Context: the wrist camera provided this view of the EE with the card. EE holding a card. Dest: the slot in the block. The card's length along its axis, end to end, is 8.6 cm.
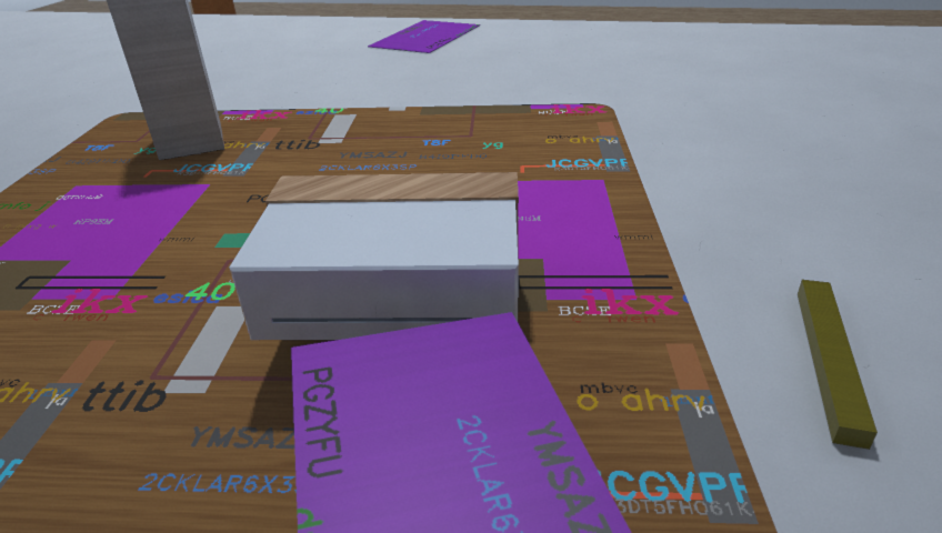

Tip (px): (405, 330)
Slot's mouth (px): (370, 320)
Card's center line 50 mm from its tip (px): (452, 494)
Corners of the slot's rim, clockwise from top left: (275, 318), (467, 318), (467, 321), (276, 322)
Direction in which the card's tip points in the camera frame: [-0.25, -0.50, 0.83]
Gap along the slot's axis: 15 mm
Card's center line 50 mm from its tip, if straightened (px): (371, 509)
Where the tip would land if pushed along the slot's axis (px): (412, 294)

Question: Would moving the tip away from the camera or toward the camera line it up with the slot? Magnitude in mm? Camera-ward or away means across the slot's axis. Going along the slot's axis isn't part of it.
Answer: Away, 12 mm

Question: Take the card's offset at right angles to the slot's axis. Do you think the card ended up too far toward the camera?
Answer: Yes

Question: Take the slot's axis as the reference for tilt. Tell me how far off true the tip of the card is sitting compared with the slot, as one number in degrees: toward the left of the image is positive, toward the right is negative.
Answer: 16°

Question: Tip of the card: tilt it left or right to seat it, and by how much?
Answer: Right by 16°

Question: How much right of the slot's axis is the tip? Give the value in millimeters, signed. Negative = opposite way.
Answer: 9

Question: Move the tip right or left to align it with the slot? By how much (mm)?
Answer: Left, 9 mm

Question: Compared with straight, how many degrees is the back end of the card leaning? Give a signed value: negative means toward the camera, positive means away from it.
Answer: -6°

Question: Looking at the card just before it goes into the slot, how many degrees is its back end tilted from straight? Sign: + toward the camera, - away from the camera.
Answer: +6°

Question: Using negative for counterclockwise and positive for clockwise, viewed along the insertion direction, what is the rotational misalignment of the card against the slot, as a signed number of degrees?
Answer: +2°

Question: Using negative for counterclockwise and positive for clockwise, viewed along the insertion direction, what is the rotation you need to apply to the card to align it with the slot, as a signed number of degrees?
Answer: -2°
